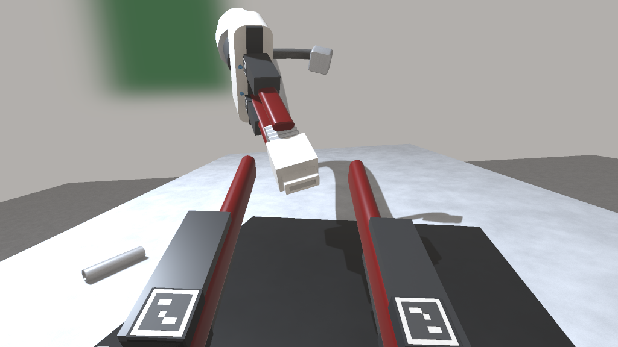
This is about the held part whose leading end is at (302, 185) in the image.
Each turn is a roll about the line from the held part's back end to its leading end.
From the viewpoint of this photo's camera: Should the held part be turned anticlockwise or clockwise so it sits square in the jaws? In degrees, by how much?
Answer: clockwise, 10°
